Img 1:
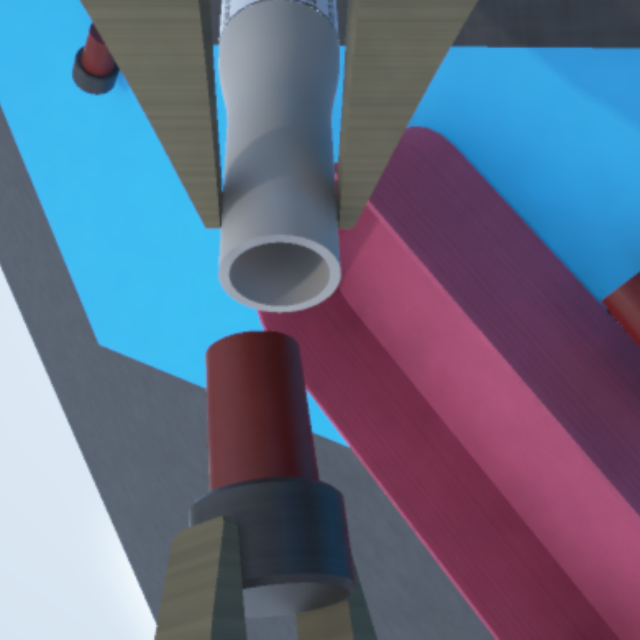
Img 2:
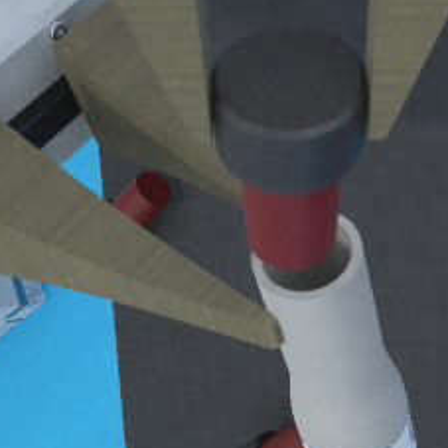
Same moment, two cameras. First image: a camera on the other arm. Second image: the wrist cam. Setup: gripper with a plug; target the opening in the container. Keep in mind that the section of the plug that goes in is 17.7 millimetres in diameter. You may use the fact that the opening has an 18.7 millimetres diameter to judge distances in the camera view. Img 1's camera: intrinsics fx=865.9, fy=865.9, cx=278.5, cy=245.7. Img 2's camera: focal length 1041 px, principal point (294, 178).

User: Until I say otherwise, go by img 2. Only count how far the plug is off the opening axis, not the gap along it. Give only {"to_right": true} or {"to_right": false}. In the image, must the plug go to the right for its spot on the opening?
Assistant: {"to_right": true}
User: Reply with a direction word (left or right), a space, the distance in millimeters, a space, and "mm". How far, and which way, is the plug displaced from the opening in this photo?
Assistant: left 2 mm
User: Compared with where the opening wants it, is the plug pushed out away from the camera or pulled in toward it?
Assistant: Pulled in
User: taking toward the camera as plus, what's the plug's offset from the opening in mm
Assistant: +6 mm
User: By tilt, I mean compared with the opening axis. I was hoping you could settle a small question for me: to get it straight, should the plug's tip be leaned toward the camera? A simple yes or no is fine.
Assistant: Yes
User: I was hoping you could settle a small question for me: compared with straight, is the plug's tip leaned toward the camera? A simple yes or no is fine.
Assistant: No
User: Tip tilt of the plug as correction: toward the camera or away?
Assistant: As correction, the tip should be tilted 3° toward the camera.
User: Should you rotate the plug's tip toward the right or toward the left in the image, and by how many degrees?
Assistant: Toward the right, 9°
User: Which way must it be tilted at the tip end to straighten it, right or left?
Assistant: right
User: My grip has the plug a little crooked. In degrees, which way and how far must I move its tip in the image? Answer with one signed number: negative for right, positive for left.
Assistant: -9°
